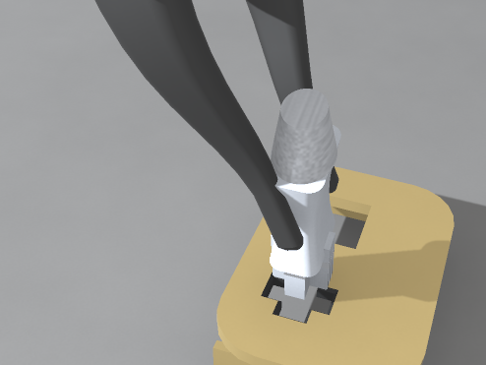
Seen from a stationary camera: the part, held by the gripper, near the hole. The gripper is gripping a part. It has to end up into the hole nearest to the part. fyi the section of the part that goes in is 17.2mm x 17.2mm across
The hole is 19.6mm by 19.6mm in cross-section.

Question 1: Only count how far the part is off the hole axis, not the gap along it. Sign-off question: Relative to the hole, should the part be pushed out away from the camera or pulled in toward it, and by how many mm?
In toward the camera, 4.1 mm

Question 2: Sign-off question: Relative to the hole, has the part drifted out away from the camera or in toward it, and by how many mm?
Out away from the camera, 4.1 mm

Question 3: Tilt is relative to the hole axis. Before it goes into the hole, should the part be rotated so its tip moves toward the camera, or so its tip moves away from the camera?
It should be rotated so its tip moves toward the camera.

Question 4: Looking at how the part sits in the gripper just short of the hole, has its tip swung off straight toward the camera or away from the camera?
Its tip has swung 10.9° away from the camera.

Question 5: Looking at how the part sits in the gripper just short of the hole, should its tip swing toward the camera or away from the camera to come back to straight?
Its tip should swing 10.9° toward the camera.

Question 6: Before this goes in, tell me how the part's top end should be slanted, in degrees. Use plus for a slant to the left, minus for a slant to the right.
-2.5°

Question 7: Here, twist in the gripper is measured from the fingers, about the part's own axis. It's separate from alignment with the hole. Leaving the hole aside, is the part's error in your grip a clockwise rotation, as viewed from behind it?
No
